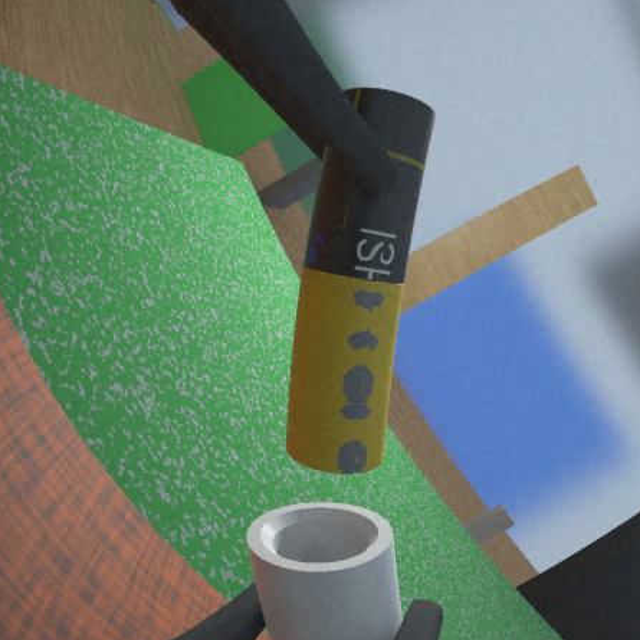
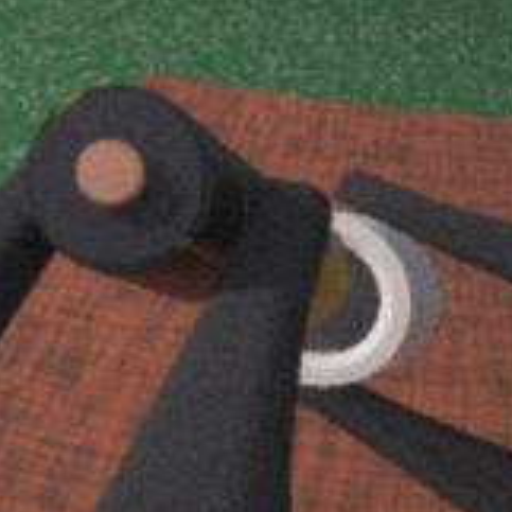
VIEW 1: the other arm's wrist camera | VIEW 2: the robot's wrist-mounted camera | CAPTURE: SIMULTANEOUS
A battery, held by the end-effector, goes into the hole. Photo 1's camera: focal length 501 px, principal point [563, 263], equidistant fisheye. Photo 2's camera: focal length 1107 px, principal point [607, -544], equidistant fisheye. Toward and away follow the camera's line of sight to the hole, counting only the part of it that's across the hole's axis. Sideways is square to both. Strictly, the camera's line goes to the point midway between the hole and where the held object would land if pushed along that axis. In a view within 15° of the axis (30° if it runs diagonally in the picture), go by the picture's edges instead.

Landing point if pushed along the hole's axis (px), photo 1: [342, 533]
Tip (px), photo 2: [286, 268]
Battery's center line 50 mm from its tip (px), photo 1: [387, 104]

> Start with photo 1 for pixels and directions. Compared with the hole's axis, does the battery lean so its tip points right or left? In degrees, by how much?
Left, 7°
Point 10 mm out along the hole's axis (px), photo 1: [312, 472]
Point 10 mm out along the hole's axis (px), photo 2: [290, 298]
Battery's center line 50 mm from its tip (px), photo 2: [114, 176]
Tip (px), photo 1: [334, 454]
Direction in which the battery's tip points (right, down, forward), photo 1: [-0.16, 0.99, -0.05]
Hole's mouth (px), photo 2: [315, 297]
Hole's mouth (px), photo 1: [319, 532]

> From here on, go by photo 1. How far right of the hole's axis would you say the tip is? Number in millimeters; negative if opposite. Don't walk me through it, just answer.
3.5

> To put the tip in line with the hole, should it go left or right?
Left
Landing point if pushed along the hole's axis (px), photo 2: [318, 269]
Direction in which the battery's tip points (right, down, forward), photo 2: [-0.02, 0.75, 0.66]

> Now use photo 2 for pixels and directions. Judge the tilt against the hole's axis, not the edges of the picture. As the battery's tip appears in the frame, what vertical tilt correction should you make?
Tip tilted up

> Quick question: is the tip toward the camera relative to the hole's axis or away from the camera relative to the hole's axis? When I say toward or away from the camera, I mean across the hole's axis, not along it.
Toward
